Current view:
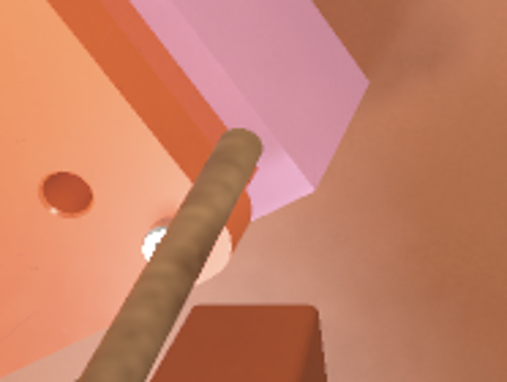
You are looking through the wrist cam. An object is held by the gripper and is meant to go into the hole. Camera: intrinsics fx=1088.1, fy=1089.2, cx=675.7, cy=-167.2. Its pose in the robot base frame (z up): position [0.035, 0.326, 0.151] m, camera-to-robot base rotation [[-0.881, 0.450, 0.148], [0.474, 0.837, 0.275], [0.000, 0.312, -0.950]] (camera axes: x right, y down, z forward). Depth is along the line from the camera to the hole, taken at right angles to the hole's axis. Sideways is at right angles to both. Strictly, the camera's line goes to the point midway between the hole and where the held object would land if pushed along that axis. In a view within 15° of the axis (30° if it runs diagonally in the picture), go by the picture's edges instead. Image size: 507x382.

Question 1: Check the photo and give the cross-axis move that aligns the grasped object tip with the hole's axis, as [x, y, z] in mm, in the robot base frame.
[20.4, -2.6, 0.0]
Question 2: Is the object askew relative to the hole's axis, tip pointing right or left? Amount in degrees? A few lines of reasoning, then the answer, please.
Tip at (242, 143)
20 mm back along its center line: (157, 298)
If it were straight, that would be at (144, 293)
The difference has a component of 13.0 px right
At about 13.0 px/mm, that's 13.0 / 13.0 = 1.0 mm
Its rear end leans asin(1.0 / 20) = 3° that way, so its tip points left
Final answer: 3 degrees left
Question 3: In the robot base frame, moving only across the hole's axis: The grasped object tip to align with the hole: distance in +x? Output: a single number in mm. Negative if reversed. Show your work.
Move right ≈ -10.5 mm, along [-0.39, 0.92, 0.00]
Move away from the camera ≈ 17.7 mm, along [0.92, 0.39, 0.00]
x: -10.5 × -0.39 + 17.7 × 0.92 = 20.4 mm
Final answer: 20.4
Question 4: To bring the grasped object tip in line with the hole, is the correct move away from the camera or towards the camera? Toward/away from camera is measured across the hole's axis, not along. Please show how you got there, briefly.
Tip at (242, 143), hole at (65, 194)
Gap along the axis ≈ 2.1 mm
Pushed straight in, it lands at (250, 130)
Its miss has a component of 151.7 px towards the camera
Scale that way ≈ 8.55 px/mm
Offset = 151.7 / 8.55 = 17.7 mm
Final answer: away
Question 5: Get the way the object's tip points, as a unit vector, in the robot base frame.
[0.03, -0.04, -1.00]
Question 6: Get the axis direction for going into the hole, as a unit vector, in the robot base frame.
[0.00, 0.00, -1.00]
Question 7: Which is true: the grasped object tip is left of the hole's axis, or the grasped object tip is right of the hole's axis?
right
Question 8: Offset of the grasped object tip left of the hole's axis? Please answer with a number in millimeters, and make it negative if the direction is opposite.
-10.5
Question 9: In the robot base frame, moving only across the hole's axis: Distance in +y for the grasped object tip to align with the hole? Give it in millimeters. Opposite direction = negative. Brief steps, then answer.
Move right ≈ -10.5 mm, along [-0.39, 0.92, 0.00]
Move away from the camera ≈ 17.7 mm, along [0.92, 0.39, 0.00]
y: -10.5 × 0.92 + 17.7 × 0.39 = -2.8 mm
Final answer: -2.8
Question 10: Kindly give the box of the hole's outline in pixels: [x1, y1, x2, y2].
[40, 174, 90, 215]
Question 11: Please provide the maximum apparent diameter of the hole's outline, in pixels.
51
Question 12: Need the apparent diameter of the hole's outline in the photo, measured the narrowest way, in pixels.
40
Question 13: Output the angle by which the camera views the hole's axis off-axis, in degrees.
45
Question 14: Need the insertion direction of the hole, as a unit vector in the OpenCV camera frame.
[0.00, -0.31, 0.95]
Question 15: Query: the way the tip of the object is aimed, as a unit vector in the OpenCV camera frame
[-0.04, -0.34, 0.94]
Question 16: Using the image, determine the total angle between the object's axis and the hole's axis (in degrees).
3
